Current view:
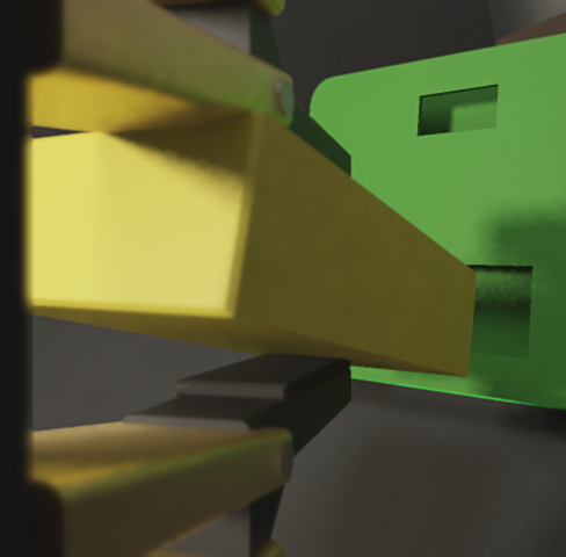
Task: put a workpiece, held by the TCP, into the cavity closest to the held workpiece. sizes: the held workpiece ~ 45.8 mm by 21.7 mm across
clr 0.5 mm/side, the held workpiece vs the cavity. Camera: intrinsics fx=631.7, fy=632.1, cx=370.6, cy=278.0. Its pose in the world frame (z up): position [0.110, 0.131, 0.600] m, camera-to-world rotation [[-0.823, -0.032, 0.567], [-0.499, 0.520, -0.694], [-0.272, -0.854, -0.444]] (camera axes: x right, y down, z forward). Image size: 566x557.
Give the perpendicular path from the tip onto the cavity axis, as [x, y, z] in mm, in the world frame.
[-0.9, -2.1, 3.1]
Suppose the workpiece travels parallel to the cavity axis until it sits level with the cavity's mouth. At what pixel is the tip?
(440, 320)
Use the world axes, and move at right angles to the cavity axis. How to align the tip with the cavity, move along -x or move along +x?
-x
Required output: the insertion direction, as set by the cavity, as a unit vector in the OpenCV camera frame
[0.56, 0.06, 0.82]
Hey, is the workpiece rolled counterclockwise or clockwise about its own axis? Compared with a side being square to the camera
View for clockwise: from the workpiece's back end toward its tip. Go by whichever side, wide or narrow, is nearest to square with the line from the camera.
counterclockwise
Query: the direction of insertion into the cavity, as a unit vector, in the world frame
[0.00, -0.82, -0.57]
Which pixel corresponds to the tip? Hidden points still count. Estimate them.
(374, 319)
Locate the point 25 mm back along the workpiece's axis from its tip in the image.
(317, 298)
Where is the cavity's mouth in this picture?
(444, 306)
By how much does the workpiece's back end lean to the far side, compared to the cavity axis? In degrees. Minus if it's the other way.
-8
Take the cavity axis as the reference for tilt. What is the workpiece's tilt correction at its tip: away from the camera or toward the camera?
The tip needs 8° toward the camera.
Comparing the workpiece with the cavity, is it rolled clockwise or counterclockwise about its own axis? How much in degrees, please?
2 degrees counterclockwise
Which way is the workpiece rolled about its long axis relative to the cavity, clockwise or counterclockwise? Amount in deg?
2 degrees counterclockwise
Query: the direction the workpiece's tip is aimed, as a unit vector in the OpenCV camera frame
[0.44, 0.22, 0.87]
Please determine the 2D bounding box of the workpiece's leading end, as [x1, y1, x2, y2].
[286, 273, 474, 373]
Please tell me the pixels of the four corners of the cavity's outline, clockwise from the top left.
(374, 262), (532, 265), (527, 359), (369, 342)
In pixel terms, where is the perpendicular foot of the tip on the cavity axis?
(379, 303)
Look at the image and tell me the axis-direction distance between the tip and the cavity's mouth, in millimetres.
31.2
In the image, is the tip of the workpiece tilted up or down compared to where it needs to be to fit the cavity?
down
